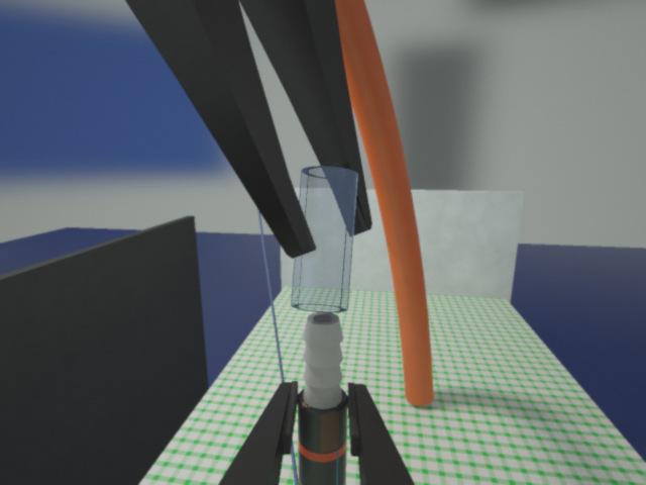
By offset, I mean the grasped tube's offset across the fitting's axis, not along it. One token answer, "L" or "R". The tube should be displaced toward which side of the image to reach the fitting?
R

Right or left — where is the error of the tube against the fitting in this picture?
Left

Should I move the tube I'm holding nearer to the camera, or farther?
I should move it farther.

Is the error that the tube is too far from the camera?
No

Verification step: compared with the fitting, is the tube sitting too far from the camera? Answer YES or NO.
NO

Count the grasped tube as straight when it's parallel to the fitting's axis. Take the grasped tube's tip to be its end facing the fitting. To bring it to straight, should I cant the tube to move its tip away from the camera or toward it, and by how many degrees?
Tip away from the camera, 14°

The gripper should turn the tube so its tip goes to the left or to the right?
So the tip goes to the right.

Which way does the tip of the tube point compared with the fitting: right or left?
Left
